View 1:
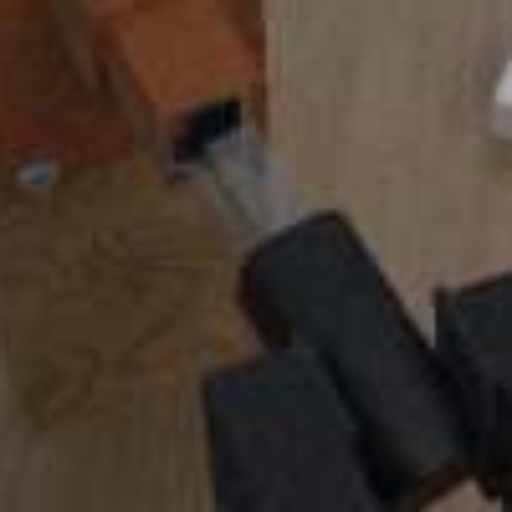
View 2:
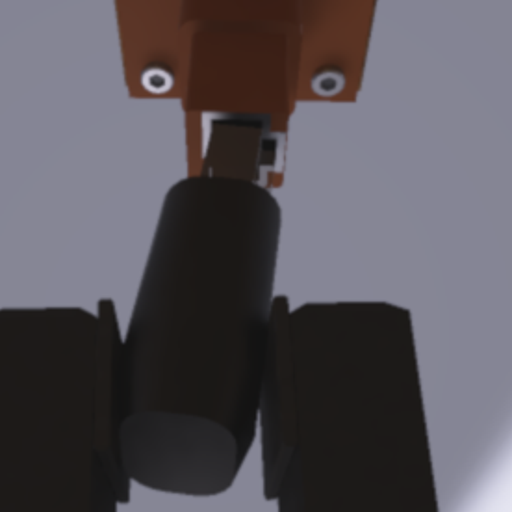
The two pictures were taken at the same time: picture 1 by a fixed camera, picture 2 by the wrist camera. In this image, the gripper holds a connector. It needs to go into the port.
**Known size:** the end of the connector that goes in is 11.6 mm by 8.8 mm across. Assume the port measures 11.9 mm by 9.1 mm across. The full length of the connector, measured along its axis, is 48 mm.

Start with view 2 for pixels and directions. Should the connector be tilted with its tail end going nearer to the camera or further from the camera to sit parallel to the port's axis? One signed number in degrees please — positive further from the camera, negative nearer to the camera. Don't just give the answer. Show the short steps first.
Tip at (235, 161)
30 mm back along its center line: (204, 320)
If it were straight, that would be at (228, 350)
The difference has a component of 24.6 px nearer to the camera
At about 4.6 px/mm, that's 24.6 / 4.6 = 5.3 mm
Its tail end leans asin(5.3 / 30) = 10° that way, so its tip points further from the camera
Answer: 10
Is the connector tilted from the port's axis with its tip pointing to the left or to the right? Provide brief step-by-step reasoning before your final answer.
Tip at (235, 161)
30 mm back along its center line: (204, 320)
If it were straight, that would be at (228, 350)
The difference has a component of 24.4 px to the left
At about 8.73 px/mm, that's 24.4 / 8.73 = 2.8 mm
Its tail end leans asin(2.8 / 30) = 5° that way, so its tip points to the right
Answer: Right
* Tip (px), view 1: (225, 155)
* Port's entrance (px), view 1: (215, 135)
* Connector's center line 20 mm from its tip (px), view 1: (309, 288)
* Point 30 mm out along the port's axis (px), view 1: (324, 324)
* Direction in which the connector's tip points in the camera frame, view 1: [-0.53, -0.78, 0.34]
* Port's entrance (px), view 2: (236, 151)
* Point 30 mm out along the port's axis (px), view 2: (229, 334)
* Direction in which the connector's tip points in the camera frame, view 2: [0.14, -0.74, 0.66]
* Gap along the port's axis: 2.7 mm
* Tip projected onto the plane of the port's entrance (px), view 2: (235, 147)
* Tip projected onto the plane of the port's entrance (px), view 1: (215, 139)
